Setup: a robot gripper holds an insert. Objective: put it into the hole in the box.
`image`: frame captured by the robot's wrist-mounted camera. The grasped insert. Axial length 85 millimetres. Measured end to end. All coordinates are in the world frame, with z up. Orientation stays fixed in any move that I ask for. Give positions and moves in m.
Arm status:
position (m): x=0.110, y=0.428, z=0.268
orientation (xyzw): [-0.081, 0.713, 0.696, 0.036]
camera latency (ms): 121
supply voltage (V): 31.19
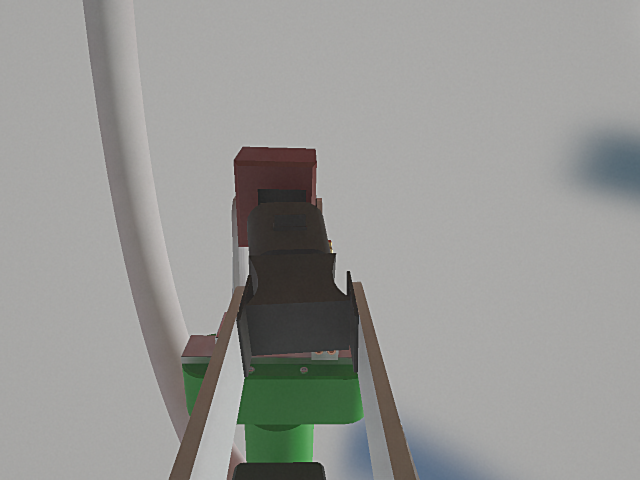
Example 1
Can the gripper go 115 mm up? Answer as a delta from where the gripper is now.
x=0.000, y=0.000, z=0.115

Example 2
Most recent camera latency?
121 ms
